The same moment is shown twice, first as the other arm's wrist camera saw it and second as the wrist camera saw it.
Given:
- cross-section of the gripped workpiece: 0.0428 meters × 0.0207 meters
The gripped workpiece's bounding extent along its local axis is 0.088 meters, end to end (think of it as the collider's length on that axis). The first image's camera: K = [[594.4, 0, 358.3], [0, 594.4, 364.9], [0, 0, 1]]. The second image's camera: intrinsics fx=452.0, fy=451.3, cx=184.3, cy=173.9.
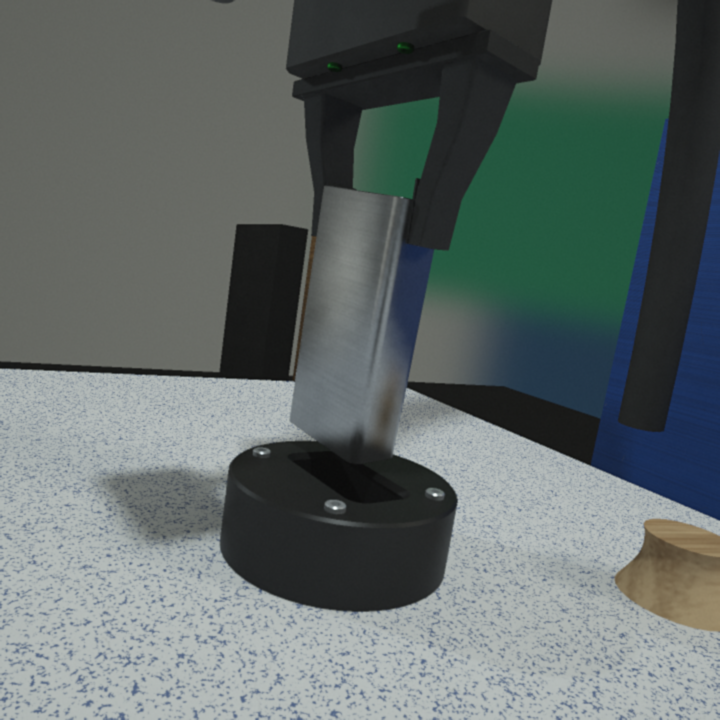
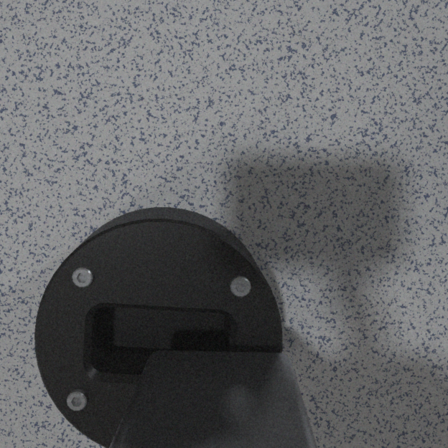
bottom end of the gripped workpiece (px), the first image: [338, 437]
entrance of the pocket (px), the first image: [346, 474]
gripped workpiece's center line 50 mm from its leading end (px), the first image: [361, 306]
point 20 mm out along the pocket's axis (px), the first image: [354, 417]
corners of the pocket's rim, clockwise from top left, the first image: [288, 455], [337, 452], [410, 495], [356, 502]
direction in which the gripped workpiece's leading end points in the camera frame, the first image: [-0.17, 0.95, 0.26]
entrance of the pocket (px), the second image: [159, 346]
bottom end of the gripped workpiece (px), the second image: [219, 385]
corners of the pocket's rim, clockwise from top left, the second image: [91, 308], [232, 316], [227, 383], [88, 375]
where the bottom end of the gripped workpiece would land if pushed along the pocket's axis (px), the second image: [217, 374]
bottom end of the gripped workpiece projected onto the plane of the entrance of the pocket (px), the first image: [336, 455]
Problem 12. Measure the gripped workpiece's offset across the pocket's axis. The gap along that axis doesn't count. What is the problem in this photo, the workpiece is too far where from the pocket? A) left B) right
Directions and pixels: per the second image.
B
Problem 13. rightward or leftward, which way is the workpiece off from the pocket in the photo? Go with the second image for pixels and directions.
rightward
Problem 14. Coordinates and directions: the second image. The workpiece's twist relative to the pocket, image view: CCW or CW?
CCW
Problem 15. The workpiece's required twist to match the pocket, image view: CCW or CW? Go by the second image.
CW
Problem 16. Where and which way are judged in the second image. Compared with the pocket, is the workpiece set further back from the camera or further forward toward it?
Further back
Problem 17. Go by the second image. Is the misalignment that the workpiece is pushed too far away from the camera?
Yes
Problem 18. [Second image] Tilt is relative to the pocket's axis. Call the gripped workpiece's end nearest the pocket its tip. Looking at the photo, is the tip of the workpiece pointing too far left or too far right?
It's pointing too far right.
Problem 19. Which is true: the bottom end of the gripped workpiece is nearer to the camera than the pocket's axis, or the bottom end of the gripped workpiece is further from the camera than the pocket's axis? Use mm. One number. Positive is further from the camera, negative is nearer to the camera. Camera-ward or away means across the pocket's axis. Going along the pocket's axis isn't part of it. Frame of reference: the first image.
+19.6
